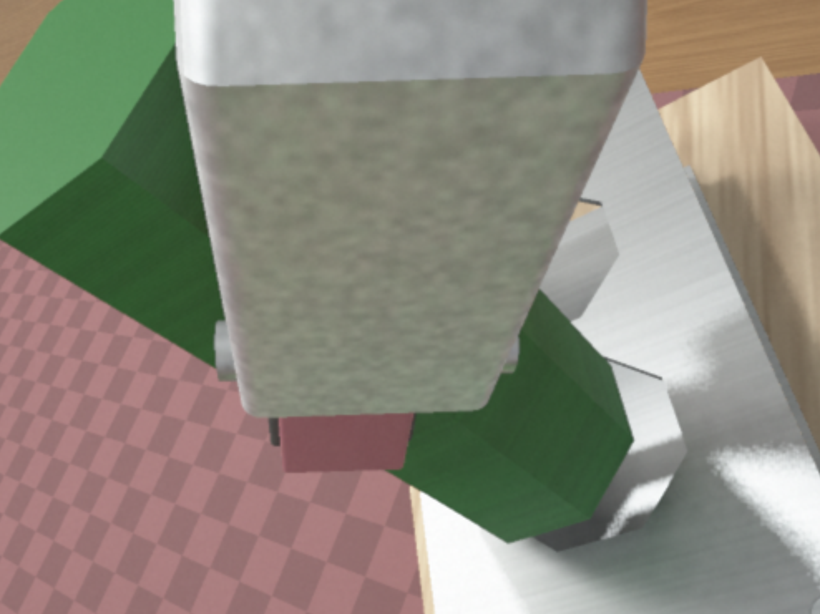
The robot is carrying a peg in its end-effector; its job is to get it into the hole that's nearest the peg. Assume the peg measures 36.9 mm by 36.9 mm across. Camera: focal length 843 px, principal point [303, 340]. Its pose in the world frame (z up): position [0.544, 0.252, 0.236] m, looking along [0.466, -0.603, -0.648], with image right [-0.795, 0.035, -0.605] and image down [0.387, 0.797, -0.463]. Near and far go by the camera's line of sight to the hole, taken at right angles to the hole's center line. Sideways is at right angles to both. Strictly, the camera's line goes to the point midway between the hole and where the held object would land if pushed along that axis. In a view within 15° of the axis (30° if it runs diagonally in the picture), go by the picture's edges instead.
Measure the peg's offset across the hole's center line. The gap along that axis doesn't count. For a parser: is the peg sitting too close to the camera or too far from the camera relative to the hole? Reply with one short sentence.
It is too far from the camera.
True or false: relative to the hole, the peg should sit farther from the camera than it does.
False
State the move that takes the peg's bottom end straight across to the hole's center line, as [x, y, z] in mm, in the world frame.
[-5.1, -0.9, 0.0]
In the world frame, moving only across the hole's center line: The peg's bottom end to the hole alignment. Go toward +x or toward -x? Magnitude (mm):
5.1 mm -x
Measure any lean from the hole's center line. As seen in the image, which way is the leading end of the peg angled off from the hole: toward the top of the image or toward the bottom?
top
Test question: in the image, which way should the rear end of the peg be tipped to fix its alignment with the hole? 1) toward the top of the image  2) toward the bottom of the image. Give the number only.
1
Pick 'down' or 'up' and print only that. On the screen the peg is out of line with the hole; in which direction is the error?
down
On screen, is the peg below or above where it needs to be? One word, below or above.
below
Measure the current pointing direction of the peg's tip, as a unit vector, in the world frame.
[-0.03, -0.02, -1.00]
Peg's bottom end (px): [526, 437]
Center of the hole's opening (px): [574, 447]
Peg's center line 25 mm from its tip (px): [458, 383]
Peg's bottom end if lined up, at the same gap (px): [551, 424]
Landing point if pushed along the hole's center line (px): [551, 459]
